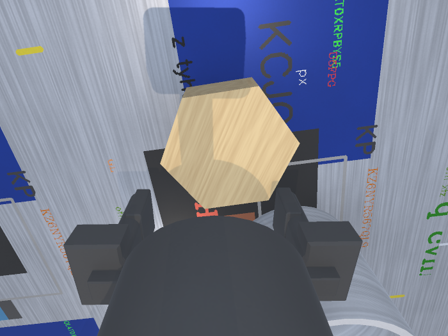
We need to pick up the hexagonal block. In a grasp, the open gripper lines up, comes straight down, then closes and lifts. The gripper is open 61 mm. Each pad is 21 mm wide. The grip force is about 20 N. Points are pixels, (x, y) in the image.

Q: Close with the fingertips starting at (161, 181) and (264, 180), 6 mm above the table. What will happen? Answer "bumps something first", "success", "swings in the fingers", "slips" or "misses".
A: bumps something first
